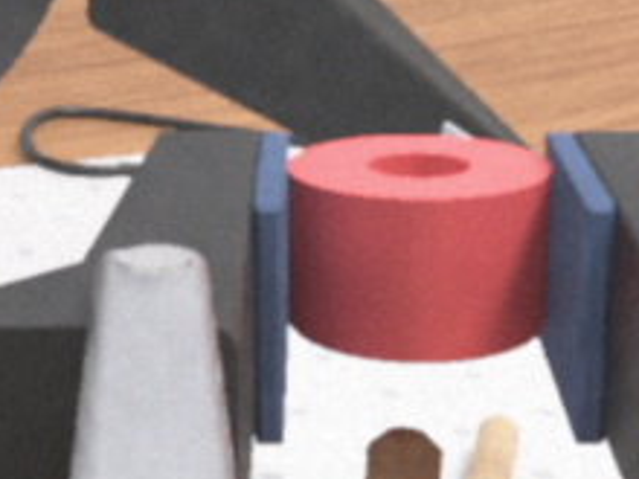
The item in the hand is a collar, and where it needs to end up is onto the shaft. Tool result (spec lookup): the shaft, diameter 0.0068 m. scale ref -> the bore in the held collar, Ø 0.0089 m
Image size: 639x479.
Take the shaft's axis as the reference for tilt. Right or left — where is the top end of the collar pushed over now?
It is pushed over to the left.

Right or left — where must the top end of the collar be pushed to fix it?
It must be pushed to the right.

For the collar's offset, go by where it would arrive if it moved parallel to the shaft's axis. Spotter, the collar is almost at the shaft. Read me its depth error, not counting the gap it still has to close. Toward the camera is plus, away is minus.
-3.1 mm
